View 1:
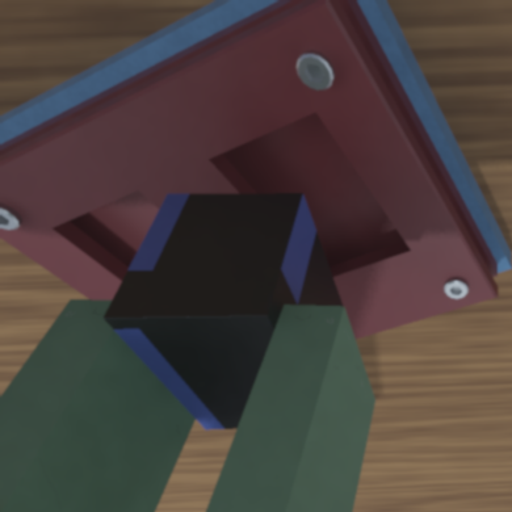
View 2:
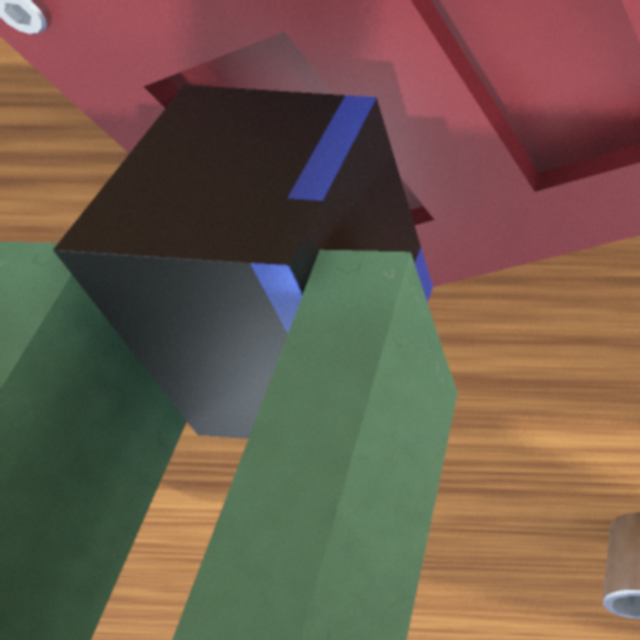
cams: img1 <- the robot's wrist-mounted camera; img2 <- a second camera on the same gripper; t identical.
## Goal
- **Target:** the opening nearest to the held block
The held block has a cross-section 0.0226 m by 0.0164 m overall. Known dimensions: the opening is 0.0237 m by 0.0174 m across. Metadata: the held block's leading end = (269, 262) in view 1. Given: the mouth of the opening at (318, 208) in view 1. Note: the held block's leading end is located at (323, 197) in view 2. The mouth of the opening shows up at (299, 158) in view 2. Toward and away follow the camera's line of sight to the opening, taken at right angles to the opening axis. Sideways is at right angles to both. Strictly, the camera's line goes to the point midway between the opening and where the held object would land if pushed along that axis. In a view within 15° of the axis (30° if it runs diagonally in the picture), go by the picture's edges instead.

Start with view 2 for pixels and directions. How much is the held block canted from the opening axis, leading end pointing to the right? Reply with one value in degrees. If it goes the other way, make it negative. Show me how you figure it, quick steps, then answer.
Leading end at (323, 197)
20 mm back along its center line: (239, 357)
If it were straight, that would be at (246, 361)
The difference has a component of 8.7 px to the left
At about 13.95 px/mm, that's 8.7 / 13.95 = 0.6 mm
Its tail end leans asin(0.6 / 20) = 2° that way, so its leading end points to the right
=> 2
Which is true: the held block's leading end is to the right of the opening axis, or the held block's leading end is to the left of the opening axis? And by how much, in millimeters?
Right, 3.4 mm
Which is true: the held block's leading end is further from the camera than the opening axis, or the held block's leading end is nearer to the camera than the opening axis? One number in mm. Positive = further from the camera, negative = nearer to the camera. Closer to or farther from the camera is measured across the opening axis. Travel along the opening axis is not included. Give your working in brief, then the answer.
View 2: leading end at (323, 197), opening at (299, 158)
View 1: leading end at (269, 262), opening at (318, 208)
Let g be the gap along the axis, d the offset away from view 2's camera, and s the offset to the right in view 2
s ≈ 3.4 mm
In view 2 it looks 2.2 mm out along the axis: 0.71 g + 0.7 d - 0.02 s = 2.2
In view 1 it looks 9.6 mm out along the axis: 0.63 g - 0.77 d - 0.1 s = 9.6
Solving: g = 8.8 mm, d = -5.7 mm
=> -5.7
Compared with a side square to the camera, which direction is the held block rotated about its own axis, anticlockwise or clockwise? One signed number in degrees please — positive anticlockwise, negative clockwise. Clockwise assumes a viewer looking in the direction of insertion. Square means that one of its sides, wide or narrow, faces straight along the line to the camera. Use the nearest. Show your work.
Across its leading end, its midline runs from (238, 191) to (408, 202)
Square to the camera, that would run from (233, 150) to (404, 239)
So it's rolled about 36° anticlockwise
=> 36
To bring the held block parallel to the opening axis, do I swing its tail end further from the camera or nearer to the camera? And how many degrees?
Further, 1°
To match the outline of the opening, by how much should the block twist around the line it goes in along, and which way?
Anticlockwise, 22°.
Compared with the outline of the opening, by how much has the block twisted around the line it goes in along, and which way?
Clockwise, 22°.
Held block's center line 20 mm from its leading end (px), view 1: (233, 376)
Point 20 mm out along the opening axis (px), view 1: (288, 305)
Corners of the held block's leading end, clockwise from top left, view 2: (184, 84), (376, 96), (433, 286), (280, 276)
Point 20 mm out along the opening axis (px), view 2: (227, 299)
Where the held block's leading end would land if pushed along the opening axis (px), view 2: (349, 140)
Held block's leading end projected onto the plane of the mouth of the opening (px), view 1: (283, 223)
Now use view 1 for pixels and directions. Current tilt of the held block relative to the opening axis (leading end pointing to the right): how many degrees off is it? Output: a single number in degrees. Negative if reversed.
-2
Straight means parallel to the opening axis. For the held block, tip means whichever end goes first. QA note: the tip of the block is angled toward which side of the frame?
Left
